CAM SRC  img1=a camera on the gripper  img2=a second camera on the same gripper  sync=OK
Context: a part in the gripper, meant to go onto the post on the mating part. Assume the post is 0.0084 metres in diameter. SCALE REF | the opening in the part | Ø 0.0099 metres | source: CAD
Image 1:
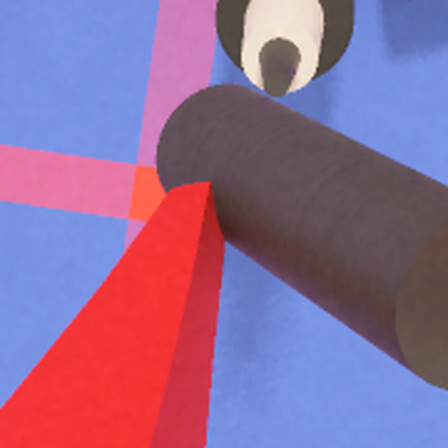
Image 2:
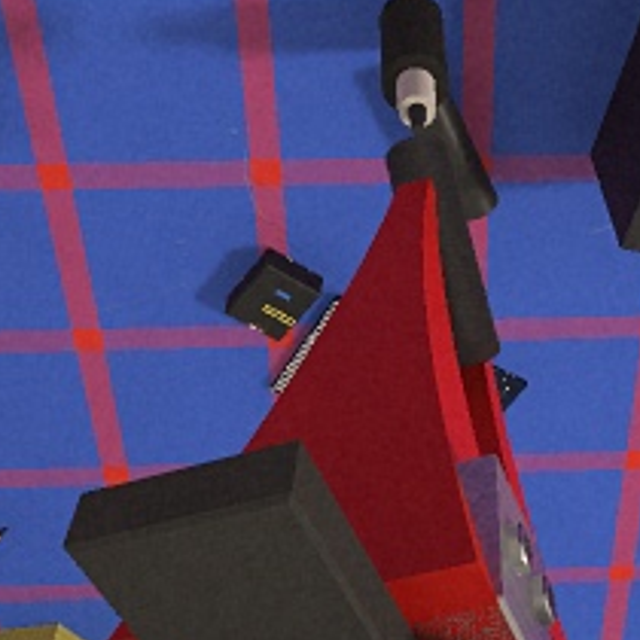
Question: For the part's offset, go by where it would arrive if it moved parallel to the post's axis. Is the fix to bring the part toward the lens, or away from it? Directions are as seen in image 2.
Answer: Away from the lens, 4.1 mm.
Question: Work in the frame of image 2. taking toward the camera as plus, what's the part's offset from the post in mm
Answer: +4.1 mm
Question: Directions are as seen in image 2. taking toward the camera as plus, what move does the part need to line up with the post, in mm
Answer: -4.1 mm
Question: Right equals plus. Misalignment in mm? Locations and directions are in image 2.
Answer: -0.7 mm
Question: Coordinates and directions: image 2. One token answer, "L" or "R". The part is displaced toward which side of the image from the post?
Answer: L
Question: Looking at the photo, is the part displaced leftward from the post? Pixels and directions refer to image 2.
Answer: Yes
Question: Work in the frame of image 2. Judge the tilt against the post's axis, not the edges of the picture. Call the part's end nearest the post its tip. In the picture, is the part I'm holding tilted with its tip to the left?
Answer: Yes
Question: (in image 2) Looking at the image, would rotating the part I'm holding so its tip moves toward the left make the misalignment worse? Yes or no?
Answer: Yes
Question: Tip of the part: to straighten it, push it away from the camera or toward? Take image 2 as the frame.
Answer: Away
